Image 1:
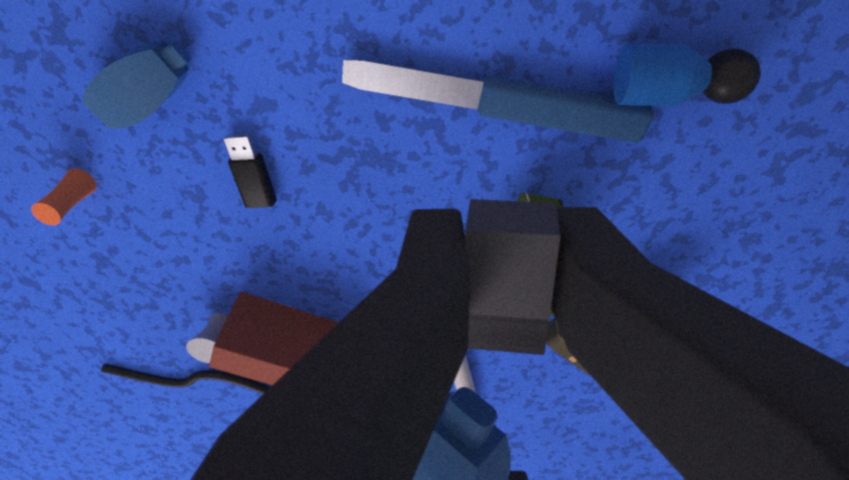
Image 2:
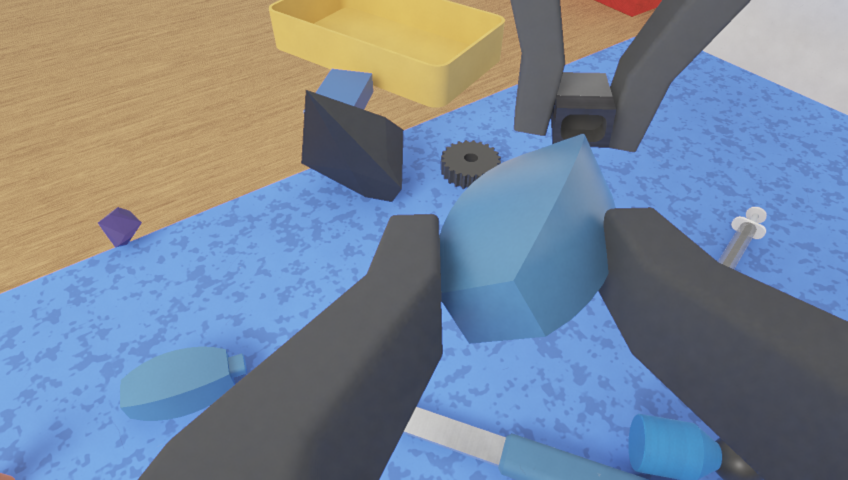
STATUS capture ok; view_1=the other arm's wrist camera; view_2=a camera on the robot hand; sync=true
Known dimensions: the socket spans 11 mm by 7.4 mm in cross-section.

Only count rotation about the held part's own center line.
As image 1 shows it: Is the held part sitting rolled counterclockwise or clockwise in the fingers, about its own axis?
clockwise
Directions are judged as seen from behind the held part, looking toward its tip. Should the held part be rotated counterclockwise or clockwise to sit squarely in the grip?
clockwise
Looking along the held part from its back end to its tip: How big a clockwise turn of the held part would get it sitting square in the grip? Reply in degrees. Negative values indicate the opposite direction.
31
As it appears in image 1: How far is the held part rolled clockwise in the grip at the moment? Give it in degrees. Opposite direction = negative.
31
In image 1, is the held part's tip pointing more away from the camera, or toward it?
toward
